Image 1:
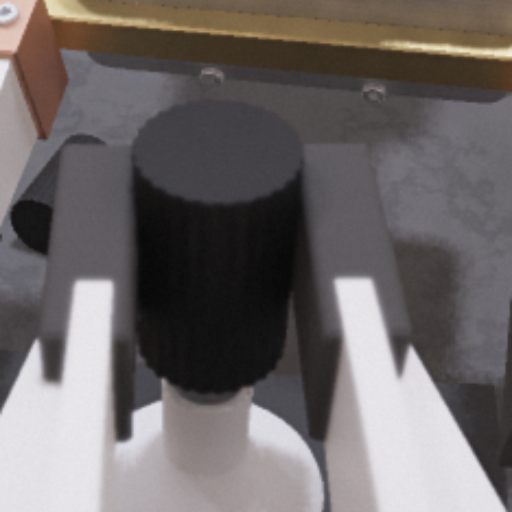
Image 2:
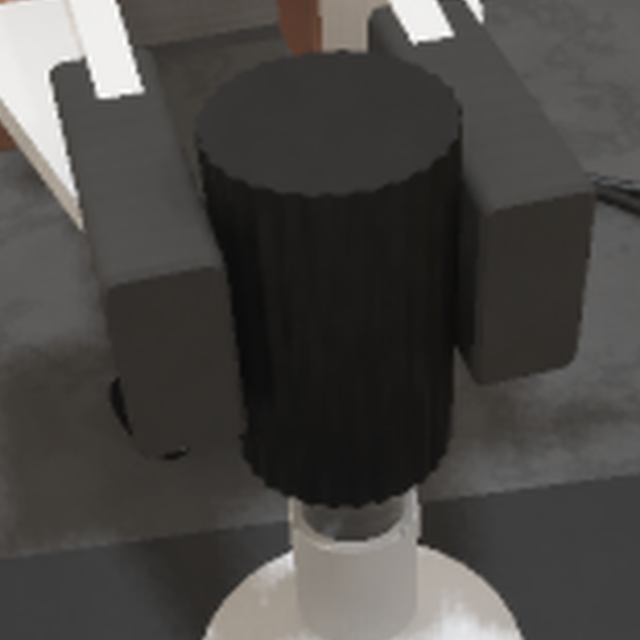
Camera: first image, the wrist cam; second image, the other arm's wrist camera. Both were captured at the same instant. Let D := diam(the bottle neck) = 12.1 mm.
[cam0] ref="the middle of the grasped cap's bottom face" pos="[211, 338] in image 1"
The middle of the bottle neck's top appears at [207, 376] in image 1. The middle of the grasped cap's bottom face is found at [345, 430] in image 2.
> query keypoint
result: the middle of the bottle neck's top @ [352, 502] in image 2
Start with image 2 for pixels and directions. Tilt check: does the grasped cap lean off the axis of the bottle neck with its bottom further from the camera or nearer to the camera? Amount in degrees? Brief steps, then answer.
Bottom at [345, 430]
30 mm back along its center line: [328, 126]
If it were straight, that would be at [328, 126]
The difference has a component of 0.2 px nearer to the camera
At about 7.76 px/mm, that's 0.2 / 7.76 = 0.0 mm
Its back end leans asin(0.0 / 30) = 0° that way
Answer: 0°

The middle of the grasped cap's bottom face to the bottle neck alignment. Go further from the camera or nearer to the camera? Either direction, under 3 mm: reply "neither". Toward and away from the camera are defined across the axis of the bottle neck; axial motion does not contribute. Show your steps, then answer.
Image 2: bottom at [345, 430], bottle neck at [352, 502]
Image 1: bottom at [211, 338], bottle neck at [207, 376]
Let g be the gap along the axis, d the offset away from image 2's camera, and s the offset to the right in image 2
s ≈ -0.4 mm
In image 2 it looks 6.4 mm out along the axis: 0.67 g + 0.74 d = 6.4
In image 1 it looks 4.9 mm out along the axis: 0.65 g - 0.75 d + 0.13 s = 4.9
Solving: g = 8.6 mm, d = 0.9 mm
Answer: neither

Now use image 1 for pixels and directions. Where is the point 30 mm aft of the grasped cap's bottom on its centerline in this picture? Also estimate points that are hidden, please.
[218, 153]

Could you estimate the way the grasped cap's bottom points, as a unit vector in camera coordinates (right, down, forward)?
[0.00, 0.85, 0.53]

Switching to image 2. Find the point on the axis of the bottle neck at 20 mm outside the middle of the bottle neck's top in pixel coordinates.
[344, 336]

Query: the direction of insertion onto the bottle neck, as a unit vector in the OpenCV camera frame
[0.05, 0.64, 0.76]

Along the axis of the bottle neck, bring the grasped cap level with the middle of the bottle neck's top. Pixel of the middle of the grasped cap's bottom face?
[348, 496]

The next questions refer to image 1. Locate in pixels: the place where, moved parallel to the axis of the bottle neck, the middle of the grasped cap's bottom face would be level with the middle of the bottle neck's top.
[209, 381]

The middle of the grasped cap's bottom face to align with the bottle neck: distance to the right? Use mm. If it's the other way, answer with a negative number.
-0.2
